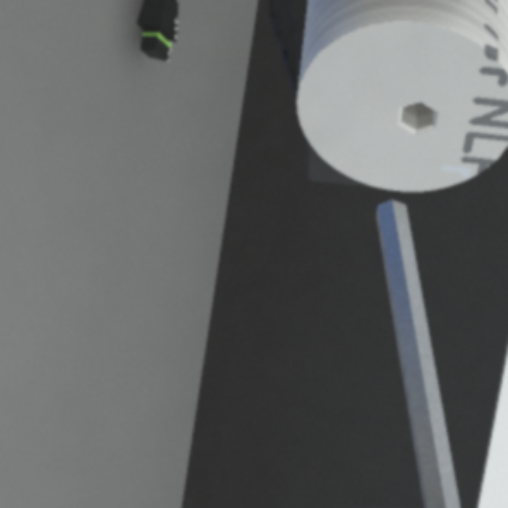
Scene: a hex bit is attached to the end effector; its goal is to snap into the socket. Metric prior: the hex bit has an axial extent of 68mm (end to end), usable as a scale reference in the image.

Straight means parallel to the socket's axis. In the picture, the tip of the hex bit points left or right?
left

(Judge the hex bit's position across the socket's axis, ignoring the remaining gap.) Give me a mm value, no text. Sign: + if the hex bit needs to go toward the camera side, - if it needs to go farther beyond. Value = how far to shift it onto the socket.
4

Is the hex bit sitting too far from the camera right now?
Yes

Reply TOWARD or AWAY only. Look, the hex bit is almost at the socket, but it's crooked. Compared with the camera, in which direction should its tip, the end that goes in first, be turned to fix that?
AWAY

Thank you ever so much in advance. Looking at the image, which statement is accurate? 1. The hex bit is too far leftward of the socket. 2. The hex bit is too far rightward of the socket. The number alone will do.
1

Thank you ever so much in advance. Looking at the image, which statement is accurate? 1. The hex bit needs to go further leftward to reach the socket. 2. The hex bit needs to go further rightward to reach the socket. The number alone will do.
2
